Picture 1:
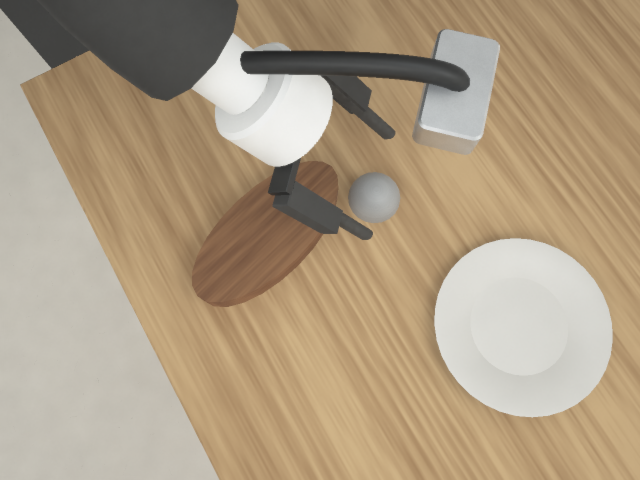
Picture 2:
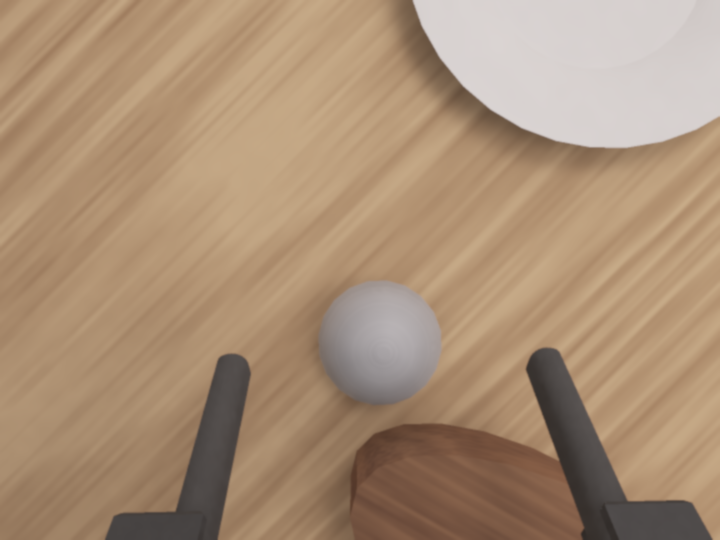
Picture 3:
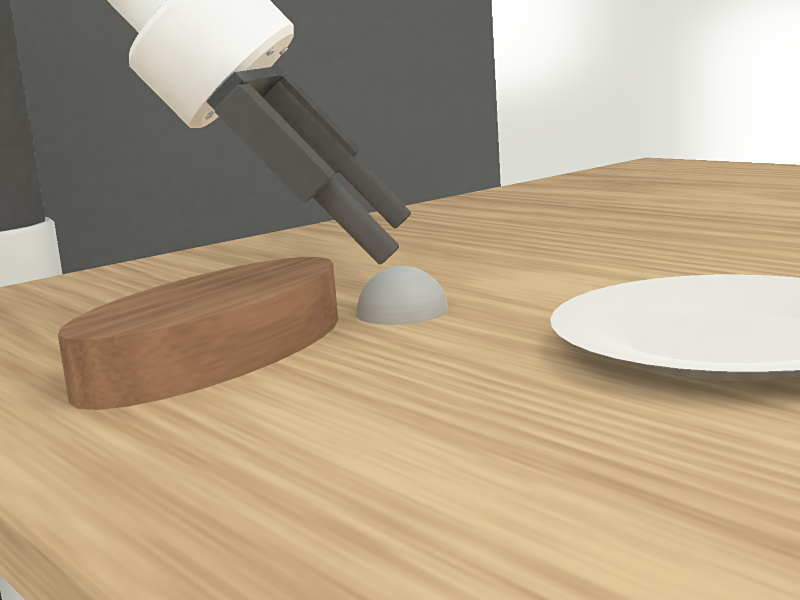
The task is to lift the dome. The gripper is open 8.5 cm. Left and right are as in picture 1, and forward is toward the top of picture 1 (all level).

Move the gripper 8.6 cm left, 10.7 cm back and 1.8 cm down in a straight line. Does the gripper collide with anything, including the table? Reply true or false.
true
